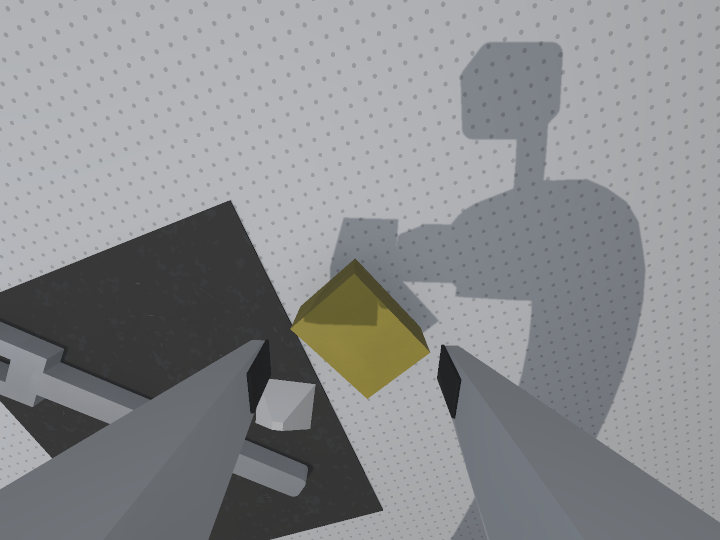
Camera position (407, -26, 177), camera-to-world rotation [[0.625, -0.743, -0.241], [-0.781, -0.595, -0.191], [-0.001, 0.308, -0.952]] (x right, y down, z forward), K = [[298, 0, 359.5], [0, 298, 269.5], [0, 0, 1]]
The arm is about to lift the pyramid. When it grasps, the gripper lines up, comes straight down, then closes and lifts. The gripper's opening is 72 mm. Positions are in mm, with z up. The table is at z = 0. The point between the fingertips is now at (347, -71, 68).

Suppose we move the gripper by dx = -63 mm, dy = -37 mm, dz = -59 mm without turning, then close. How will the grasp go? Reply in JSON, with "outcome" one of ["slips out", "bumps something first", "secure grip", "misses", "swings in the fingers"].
{"outcome": "bumps something first"}

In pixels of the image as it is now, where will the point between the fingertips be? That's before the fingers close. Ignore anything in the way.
(341, 398)

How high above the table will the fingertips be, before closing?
9 mm
